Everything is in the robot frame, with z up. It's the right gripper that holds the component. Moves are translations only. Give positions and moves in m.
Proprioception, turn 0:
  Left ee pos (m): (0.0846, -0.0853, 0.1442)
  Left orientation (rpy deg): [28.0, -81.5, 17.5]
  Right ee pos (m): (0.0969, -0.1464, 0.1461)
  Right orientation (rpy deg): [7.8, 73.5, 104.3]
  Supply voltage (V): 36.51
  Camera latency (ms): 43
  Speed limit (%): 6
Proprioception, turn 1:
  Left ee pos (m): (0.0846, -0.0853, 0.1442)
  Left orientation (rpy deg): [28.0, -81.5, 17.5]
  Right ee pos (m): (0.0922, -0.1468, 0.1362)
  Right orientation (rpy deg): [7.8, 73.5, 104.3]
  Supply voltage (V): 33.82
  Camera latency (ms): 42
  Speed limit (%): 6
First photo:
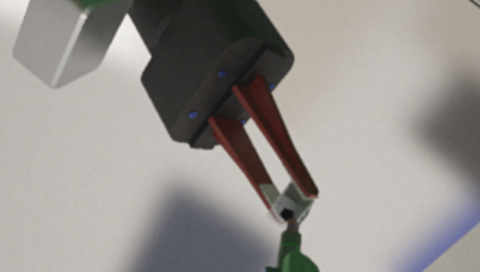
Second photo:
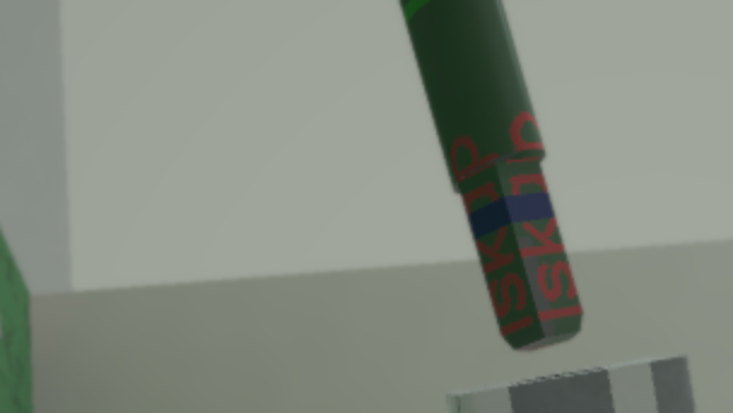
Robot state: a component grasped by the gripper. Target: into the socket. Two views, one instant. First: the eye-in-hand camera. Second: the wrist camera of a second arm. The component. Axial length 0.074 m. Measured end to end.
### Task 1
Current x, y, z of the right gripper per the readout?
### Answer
(0.0922, -0.1468, 0.1362)

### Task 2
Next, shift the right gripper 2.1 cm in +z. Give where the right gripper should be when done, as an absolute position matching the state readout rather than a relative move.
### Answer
(0.0922, -0.1468, 0.1572)

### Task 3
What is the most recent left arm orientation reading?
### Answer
[28.0, -81.5, 17.5]
